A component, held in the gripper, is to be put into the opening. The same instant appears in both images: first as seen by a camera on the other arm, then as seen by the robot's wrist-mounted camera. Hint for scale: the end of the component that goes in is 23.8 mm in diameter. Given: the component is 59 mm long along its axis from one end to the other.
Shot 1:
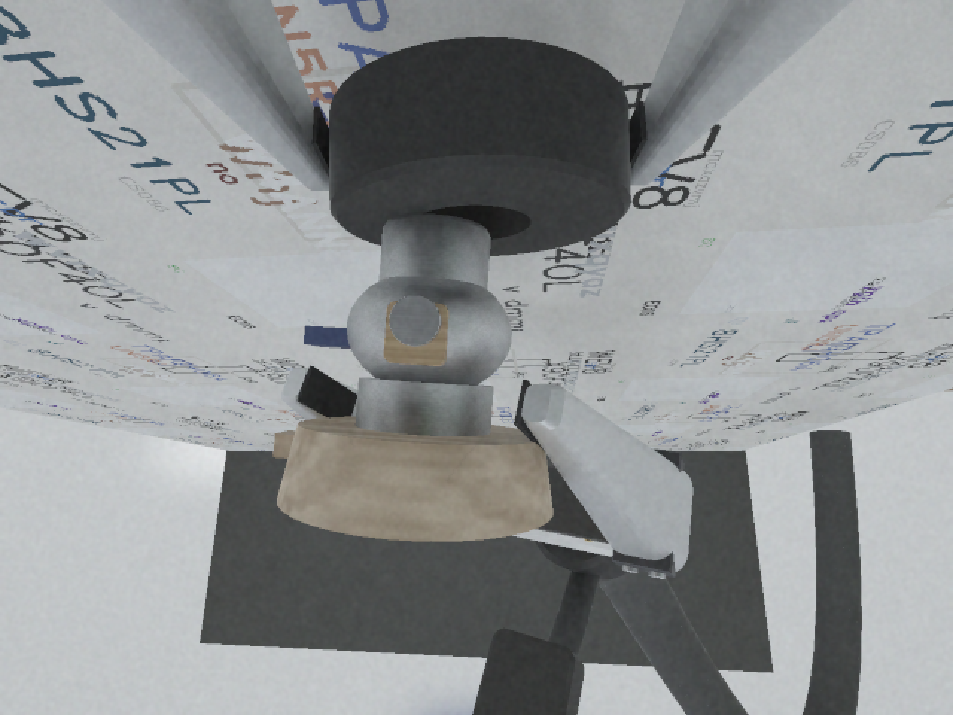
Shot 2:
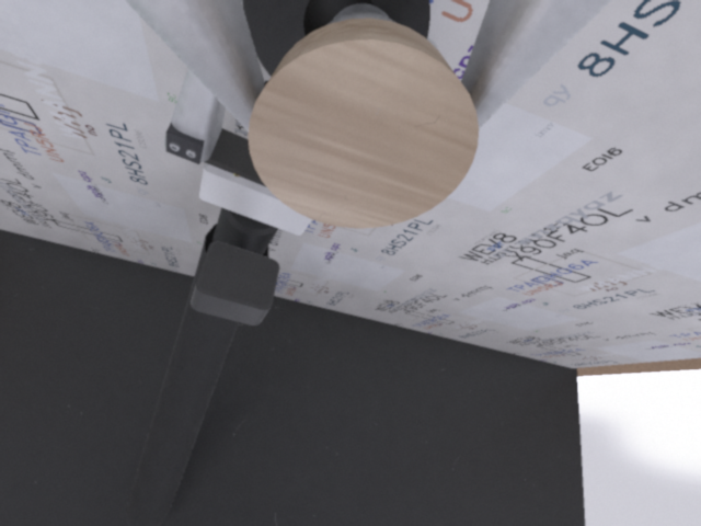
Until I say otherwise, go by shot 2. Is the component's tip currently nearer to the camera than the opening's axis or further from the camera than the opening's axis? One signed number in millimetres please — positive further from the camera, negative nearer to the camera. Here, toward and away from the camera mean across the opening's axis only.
1.9

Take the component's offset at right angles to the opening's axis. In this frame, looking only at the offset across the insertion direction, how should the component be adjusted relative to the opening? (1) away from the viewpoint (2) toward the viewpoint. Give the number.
2

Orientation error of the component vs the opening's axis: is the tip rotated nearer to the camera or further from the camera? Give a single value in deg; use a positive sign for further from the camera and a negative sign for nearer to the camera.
-1

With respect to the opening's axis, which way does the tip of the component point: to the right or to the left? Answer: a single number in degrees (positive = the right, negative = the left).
-5

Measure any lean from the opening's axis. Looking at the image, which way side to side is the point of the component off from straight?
Left
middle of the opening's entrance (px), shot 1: (471, 225)
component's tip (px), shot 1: (437, 230)
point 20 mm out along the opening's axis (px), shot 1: (473, 315)
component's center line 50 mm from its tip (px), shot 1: (421, 457)
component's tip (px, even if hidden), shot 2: (361, 41)
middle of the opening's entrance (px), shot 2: (341, 28)
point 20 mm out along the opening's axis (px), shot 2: (335, 58)
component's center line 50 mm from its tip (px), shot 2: (362, 135)
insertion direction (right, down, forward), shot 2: [0.09, -0.82, 0.57]
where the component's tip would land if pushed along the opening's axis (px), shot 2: (361, 39)
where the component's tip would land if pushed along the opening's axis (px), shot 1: (437, 225)

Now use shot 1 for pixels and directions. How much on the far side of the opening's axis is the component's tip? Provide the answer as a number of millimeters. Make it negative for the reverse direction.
0.3

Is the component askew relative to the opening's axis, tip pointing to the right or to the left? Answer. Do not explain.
right
